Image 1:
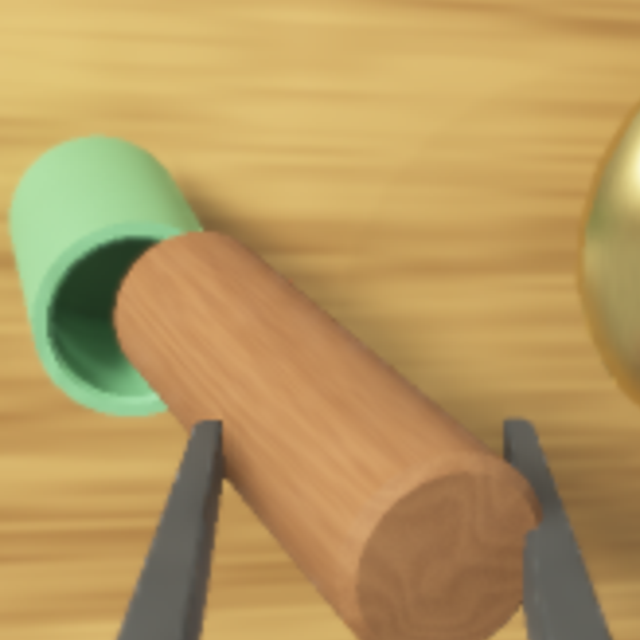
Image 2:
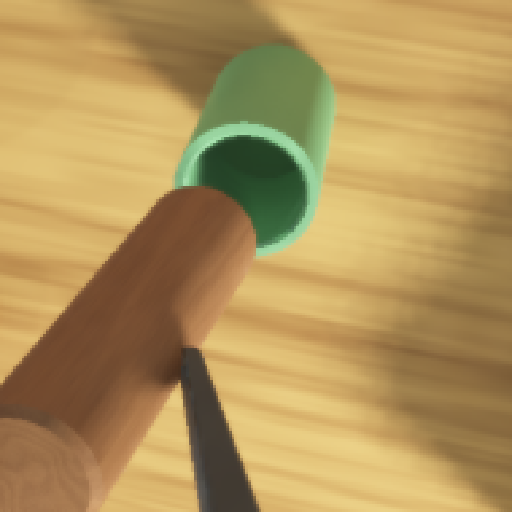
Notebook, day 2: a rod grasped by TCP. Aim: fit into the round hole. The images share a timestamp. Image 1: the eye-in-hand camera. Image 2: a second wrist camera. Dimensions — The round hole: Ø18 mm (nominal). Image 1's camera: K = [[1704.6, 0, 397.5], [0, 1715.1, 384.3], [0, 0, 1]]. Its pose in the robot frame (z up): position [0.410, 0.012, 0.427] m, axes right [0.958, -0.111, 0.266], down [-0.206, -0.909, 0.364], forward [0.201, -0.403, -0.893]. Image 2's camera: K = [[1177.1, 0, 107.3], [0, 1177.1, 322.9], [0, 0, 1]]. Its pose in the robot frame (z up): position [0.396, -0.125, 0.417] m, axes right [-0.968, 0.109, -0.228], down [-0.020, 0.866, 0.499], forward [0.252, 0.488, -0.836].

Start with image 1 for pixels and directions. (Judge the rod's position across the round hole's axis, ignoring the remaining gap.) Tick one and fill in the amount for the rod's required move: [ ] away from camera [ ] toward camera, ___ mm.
Away from camera, 2.0 mm

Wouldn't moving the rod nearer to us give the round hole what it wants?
No

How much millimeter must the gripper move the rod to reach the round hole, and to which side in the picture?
5.9 mm to the left

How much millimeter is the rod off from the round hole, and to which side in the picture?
5.9 mm to the right
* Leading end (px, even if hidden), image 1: [192, 308]
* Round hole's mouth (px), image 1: [136, 321]
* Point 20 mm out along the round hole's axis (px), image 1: [163, 389]
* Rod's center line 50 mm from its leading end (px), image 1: [387, 503]
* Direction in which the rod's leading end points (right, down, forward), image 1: [-0.41, -0.34, 0.85]
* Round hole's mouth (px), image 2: [245, 192]
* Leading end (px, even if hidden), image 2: [202, 235]
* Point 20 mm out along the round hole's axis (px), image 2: [226, 251]
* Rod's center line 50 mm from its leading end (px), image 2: [68, 418]
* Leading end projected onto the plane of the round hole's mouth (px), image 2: [211, 212]
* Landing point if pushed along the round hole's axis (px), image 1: [180, 282]

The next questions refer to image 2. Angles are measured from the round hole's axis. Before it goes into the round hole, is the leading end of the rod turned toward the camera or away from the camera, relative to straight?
toward
